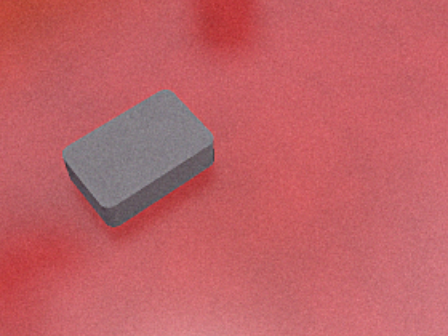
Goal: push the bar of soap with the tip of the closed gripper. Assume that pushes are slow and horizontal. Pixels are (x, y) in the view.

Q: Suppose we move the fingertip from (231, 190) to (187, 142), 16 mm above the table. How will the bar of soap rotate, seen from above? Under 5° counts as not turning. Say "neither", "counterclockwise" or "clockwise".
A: counterclockwise
